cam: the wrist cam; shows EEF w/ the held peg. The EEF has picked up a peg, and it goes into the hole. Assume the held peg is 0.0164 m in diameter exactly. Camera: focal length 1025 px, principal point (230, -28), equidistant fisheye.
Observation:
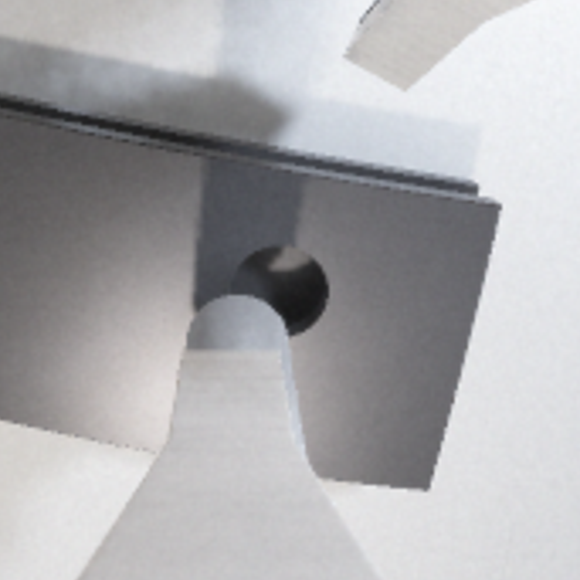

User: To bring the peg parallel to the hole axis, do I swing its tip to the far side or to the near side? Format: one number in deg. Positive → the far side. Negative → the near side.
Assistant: 0

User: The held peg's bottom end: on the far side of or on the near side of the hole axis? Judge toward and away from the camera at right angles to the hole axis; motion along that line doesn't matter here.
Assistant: far side

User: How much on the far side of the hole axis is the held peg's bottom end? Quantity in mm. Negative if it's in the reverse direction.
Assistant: 4.8

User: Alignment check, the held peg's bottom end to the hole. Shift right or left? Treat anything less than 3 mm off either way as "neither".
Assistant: right

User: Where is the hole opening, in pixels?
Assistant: (279, 292)

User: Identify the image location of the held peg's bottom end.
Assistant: (236, 337)

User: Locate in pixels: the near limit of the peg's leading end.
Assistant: (233, 302)

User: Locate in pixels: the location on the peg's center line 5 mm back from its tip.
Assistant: (237, 348)

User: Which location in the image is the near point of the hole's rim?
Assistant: (275, 245)

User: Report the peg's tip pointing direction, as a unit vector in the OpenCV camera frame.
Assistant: [0.00, 0.00, 1.00]

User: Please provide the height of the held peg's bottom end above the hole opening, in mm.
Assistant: 7.6 mm

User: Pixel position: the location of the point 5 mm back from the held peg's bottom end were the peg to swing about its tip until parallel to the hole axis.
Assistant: (237, 348)

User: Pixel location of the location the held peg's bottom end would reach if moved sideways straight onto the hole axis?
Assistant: (281, 306)

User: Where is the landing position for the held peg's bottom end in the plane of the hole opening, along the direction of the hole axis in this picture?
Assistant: (236, 322)
